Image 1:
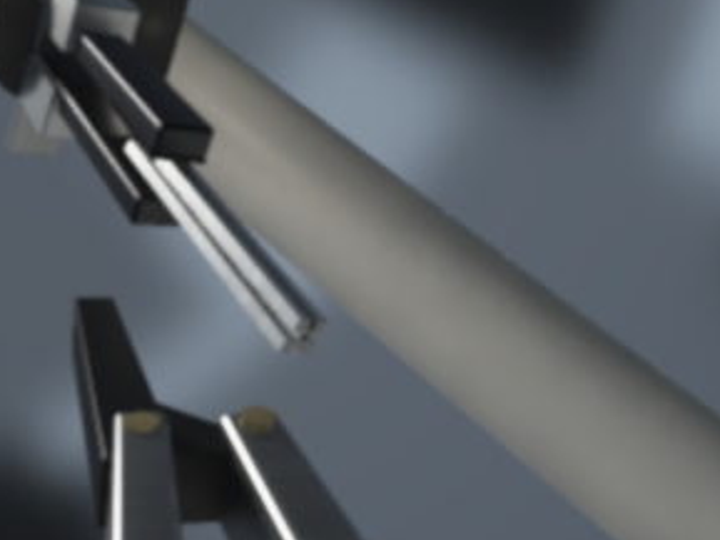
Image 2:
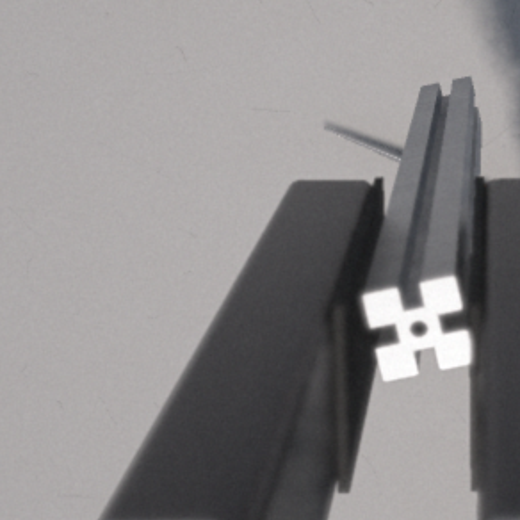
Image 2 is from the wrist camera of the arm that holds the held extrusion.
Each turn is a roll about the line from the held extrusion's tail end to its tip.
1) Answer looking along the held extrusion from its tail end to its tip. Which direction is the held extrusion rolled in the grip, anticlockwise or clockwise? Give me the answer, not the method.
anticlockwise
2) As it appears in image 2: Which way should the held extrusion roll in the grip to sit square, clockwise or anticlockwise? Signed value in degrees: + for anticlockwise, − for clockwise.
-12
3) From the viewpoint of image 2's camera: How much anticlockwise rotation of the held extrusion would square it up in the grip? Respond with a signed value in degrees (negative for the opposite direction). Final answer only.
-12
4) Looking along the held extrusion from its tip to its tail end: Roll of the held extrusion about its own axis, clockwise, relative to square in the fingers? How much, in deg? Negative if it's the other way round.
12
